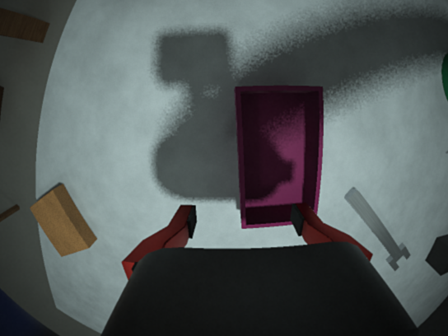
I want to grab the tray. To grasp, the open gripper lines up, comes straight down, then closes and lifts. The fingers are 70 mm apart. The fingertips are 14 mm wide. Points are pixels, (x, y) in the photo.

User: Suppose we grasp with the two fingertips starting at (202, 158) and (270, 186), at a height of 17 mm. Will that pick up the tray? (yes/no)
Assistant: yes
